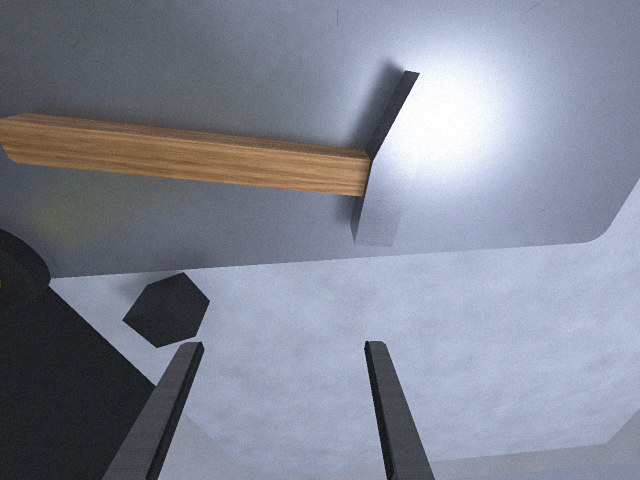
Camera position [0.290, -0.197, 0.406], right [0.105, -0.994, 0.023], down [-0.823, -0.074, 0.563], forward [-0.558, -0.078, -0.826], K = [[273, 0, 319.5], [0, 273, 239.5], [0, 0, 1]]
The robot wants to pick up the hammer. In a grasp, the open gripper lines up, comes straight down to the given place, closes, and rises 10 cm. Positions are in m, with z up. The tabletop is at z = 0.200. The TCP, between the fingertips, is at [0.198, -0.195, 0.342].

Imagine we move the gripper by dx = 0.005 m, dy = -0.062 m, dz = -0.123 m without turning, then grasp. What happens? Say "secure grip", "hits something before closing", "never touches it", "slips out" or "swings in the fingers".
secure grip
